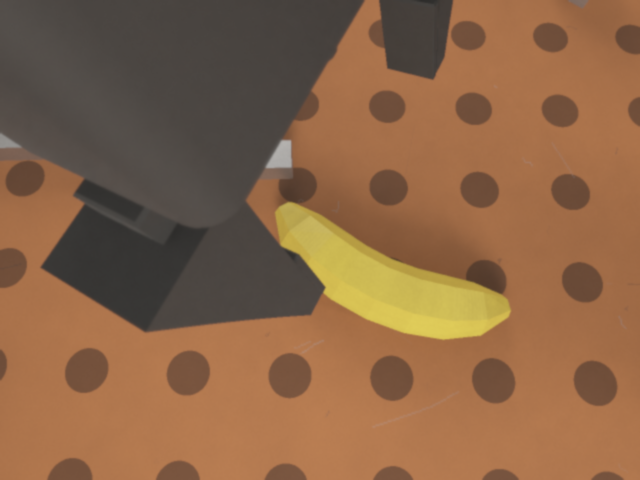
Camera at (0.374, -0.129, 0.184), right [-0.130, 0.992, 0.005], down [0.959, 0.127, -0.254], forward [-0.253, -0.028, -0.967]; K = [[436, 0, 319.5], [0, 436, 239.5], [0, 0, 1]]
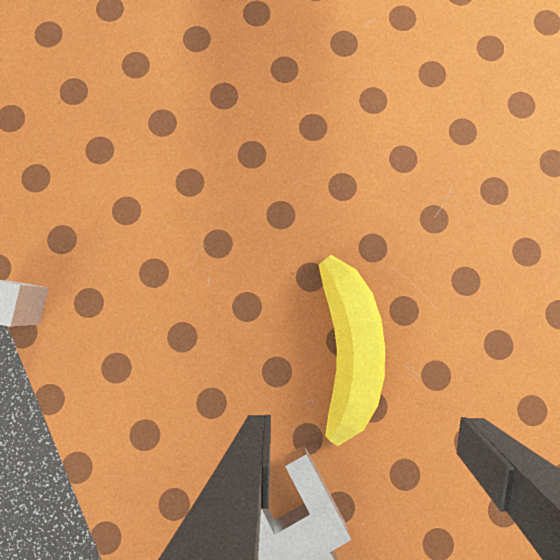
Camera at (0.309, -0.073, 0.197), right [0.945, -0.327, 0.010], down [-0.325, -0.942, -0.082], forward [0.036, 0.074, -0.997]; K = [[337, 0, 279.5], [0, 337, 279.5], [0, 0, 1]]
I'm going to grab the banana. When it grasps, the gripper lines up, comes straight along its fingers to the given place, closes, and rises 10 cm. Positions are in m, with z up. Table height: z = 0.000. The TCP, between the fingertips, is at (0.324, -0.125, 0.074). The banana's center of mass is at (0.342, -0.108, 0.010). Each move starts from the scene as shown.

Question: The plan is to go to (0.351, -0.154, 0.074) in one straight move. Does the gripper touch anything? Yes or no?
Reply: No

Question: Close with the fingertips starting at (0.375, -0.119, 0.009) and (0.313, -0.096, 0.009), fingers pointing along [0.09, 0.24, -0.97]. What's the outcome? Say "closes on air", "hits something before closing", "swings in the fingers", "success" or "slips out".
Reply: success

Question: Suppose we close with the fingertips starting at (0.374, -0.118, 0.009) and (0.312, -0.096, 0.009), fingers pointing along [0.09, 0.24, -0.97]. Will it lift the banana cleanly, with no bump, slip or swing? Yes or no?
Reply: Yes
